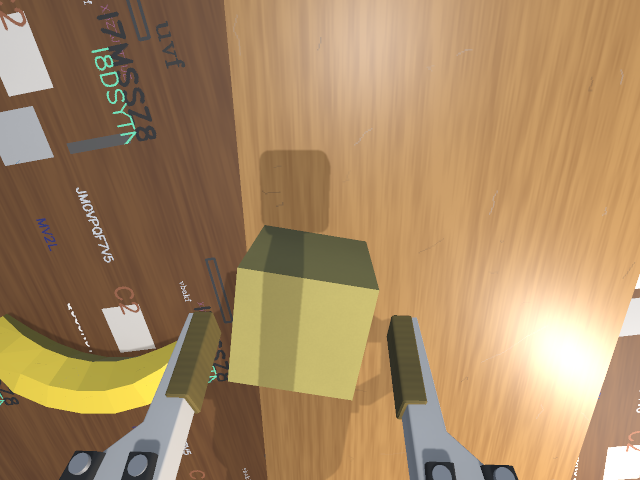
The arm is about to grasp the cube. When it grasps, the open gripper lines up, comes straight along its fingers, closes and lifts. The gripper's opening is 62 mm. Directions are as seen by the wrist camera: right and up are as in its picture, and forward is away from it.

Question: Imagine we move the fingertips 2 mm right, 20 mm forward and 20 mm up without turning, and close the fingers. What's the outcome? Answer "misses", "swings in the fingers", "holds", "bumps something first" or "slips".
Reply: holds
